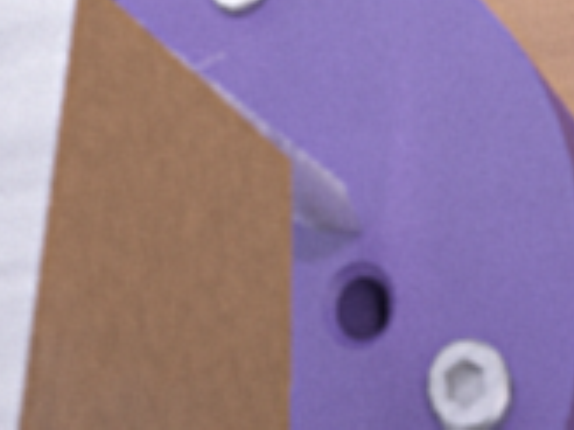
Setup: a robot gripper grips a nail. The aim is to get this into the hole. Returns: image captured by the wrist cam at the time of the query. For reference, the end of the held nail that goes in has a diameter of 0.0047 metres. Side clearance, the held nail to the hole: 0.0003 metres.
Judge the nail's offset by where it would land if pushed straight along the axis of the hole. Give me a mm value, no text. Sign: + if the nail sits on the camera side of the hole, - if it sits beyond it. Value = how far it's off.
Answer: -3.7

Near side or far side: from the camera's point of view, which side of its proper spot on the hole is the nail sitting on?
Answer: Far side

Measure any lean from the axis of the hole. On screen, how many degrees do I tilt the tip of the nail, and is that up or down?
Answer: 2.6°, down

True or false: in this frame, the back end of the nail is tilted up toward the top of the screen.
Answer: False

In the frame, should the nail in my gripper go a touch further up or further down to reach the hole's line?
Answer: down

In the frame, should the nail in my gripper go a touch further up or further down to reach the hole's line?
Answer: down
